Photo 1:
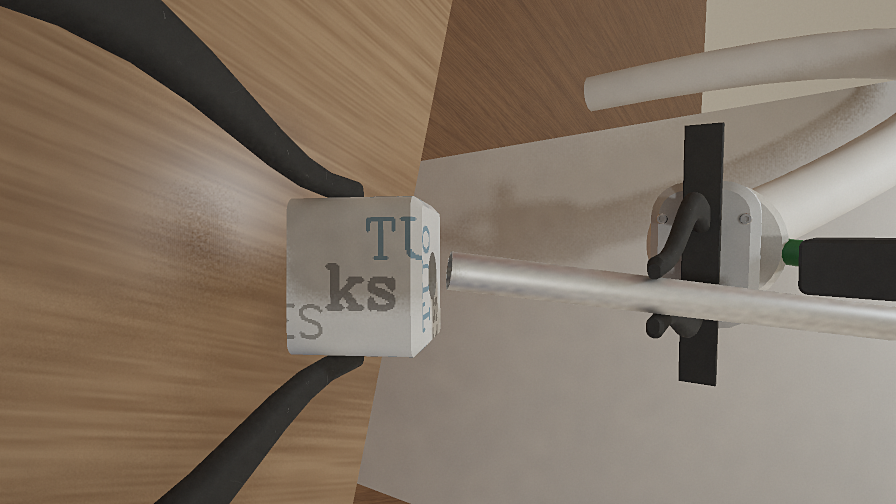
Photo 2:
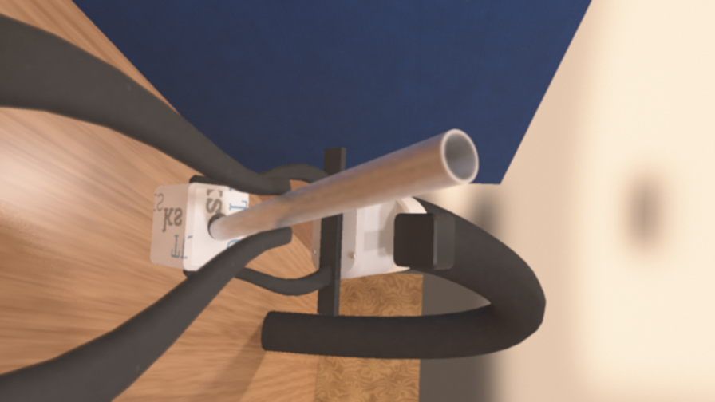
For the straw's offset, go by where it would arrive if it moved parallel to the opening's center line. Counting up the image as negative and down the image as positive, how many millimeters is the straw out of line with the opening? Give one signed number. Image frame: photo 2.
+1 mm

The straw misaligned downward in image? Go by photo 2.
Yes

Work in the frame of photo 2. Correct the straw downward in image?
No

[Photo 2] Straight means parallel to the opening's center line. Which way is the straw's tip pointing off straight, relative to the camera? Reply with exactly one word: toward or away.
away

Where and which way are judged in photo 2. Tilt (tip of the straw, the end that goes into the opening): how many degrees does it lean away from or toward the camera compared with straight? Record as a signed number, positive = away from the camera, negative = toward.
16°

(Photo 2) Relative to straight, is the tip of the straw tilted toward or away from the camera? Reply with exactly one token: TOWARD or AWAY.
AWAY

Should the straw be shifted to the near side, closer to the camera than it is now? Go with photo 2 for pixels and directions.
No

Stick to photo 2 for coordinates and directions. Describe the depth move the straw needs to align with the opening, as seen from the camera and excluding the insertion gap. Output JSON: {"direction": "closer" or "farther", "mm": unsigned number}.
{"direction": "farther", "mm": 2}

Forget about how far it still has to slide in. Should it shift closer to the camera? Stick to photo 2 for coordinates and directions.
No

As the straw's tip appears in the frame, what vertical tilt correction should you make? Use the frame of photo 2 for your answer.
Tip tilted up

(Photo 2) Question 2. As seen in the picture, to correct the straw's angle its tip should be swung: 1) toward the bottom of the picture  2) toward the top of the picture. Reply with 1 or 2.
2
